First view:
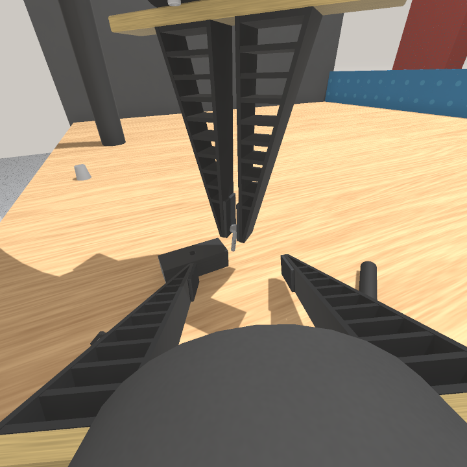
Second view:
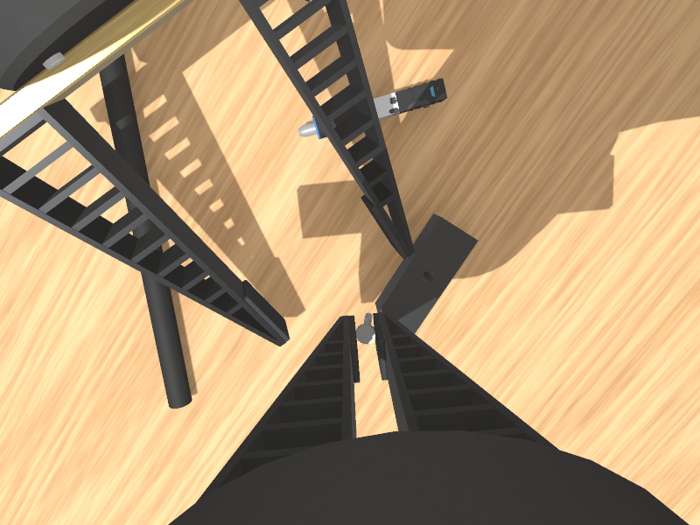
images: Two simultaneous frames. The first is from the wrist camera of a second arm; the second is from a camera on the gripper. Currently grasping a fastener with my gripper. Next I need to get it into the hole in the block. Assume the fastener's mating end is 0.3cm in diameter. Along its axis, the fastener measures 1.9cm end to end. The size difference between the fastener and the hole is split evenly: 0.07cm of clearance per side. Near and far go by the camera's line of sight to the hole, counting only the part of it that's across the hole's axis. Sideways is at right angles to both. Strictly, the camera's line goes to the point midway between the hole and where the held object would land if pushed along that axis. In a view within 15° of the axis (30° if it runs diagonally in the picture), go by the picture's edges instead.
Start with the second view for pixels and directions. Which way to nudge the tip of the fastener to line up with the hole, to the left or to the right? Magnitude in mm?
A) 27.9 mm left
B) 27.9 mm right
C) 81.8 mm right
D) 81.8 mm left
B
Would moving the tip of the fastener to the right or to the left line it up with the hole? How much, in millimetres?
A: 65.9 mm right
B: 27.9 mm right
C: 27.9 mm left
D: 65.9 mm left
B
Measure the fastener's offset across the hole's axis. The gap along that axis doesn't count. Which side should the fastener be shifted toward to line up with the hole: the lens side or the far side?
the lens side
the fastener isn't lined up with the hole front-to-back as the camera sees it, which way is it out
back, away from the camera
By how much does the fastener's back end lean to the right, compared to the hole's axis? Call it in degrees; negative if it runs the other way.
-7
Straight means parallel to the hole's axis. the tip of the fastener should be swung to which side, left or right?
left
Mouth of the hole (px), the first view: (192, 253)
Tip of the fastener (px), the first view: (233, 250)
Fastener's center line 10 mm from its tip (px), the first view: (234, 238)
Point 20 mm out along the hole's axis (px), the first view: (188, 228)
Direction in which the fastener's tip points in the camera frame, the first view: [-0.08, 0.81, 0.58]
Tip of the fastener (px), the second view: (368, 316)
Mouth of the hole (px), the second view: (428, 276)
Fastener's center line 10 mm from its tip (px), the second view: (367, 325)
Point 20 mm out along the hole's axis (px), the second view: (439, 290)
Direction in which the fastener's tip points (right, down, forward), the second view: [0.10, -0.22, 0.97]
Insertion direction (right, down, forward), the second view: [-0.01, -0.20, 0.98]
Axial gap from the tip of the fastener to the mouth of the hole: 1.2 mm
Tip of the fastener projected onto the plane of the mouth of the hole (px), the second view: (368, 315)
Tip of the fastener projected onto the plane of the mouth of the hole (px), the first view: (233, 251)
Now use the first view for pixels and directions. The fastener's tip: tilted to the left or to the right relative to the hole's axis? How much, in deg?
6 deg left
